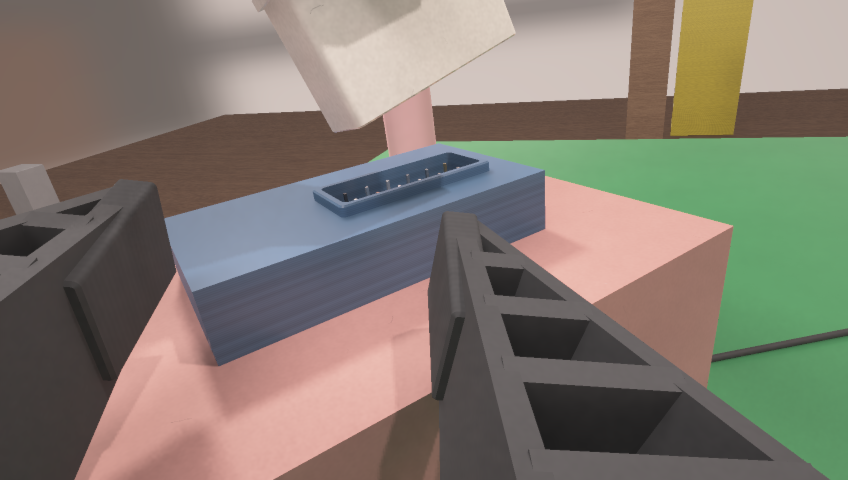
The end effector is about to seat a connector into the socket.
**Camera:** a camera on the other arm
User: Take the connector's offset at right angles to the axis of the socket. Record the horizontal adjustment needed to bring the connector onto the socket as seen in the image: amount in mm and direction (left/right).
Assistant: 7.5 mm left
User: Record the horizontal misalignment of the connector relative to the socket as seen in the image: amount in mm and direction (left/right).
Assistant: 7.5 mm right
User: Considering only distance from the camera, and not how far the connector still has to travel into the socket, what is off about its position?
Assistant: It is too close to the camera
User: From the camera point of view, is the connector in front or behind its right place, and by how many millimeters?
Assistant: In front, 20.3 mm
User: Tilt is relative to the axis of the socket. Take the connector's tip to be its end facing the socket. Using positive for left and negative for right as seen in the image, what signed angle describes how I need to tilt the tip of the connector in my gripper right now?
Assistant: 19°
